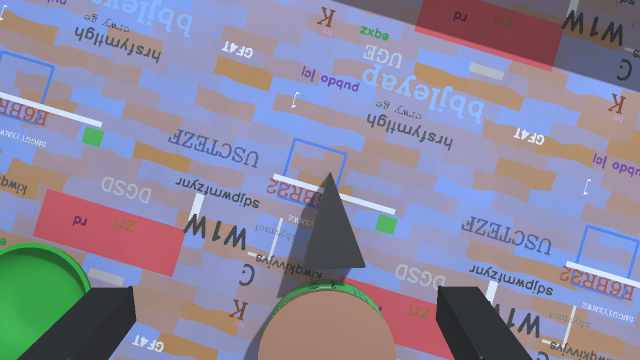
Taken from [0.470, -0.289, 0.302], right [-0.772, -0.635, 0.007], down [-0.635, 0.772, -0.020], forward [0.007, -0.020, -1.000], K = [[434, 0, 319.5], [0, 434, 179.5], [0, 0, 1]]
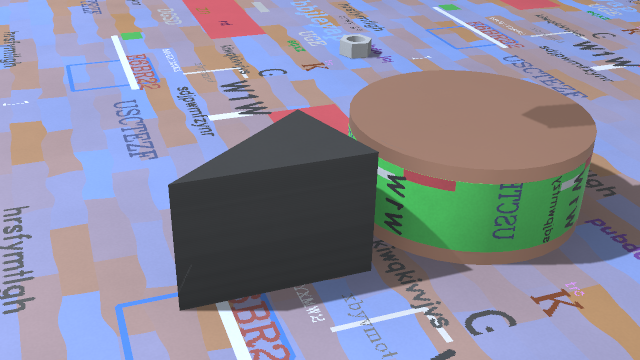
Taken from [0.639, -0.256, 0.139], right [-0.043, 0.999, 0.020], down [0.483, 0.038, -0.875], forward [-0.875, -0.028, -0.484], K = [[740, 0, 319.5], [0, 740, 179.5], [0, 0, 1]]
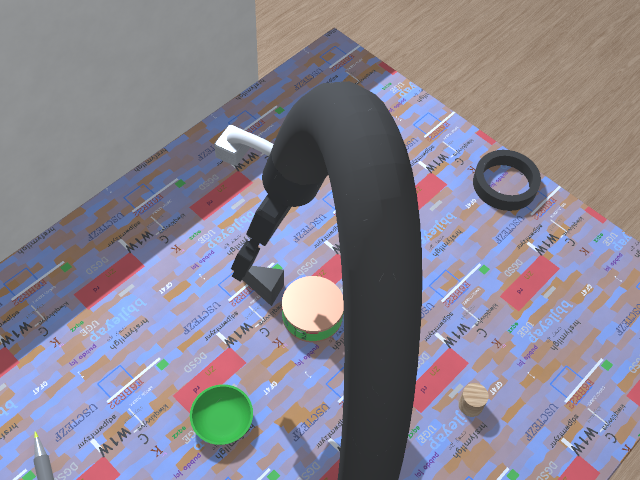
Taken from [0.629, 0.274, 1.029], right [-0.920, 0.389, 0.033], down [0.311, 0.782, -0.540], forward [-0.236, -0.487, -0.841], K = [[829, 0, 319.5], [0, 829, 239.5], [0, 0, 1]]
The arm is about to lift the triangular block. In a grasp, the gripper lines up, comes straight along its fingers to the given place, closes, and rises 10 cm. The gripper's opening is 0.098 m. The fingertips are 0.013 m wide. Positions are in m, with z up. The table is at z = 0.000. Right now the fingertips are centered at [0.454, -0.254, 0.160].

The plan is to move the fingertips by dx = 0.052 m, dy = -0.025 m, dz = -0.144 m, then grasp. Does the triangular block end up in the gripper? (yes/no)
no

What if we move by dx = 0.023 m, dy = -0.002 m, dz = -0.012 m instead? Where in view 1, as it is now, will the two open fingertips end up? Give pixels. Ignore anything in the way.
[100, 248] and [379, 248]

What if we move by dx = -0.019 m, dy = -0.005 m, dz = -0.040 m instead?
[218, 296] and [452, 295]

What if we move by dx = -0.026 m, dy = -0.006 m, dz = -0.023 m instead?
[222, 320] and [482, 319]

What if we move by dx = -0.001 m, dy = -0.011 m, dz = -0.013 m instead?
[171, 271] and [447, 271]

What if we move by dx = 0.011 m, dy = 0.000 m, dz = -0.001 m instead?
[109, 280] and [409, 280]

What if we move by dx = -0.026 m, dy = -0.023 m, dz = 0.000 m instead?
[242, 298] and [543, 298]

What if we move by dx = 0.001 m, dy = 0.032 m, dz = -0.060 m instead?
[142, 321] and [355, 321]
